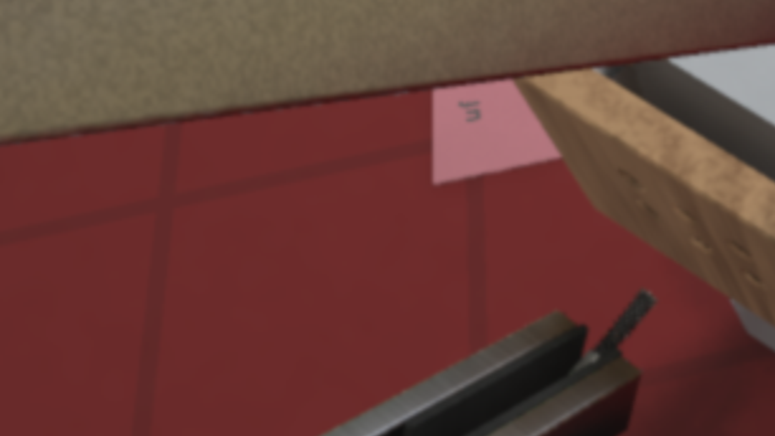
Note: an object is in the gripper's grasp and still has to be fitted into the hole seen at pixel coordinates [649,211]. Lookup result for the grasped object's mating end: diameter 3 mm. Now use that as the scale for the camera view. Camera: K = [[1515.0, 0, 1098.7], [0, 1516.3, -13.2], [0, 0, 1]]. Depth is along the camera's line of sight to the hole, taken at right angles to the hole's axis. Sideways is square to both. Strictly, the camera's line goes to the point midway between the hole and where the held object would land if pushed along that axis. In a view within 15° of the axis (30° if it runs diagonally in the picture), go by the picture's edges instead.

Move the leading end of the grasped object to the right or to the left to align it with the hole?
Left
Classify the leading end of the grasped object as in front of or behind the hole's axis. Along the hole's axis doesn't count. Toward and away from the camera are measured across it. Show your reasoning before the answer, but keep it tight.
Leading end at (649, 294), hole at (649, 211)
Gap along the axis ≈ 7.2 mm
Pushed straight in, it lands at (688, 249)
Its miss has a component of 5.1 px away from the viewer
Scale that way ≈ 1.58 px/mm
Offset = 5.1 / 1.58 = 3.2 mm
Answer: Behind
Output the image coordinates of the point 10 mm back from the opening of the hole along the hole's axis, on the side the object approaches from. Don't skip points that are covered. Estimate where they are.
(594, 273)
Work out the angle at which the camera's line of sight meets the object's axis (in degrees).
85 deg
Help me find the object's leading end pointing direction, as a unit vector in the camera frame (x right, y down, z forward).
[0.55, -0.73, 0.40]
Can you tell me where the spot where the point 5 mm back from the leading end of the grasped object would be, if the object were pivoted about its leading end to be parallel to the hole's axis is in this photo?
(622, 326)
